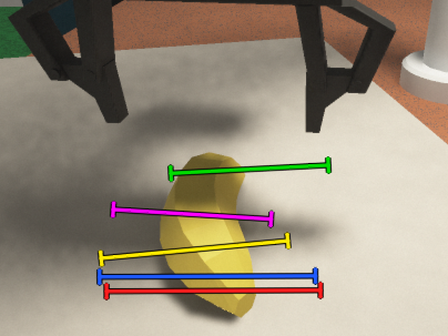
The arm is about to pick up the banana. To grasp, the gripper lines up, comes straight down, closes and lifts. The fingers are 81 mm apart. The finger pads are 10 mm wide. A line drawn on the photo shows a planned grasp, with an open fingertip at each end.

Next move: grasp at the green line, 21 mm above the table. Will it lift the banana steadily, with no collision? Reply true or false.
false
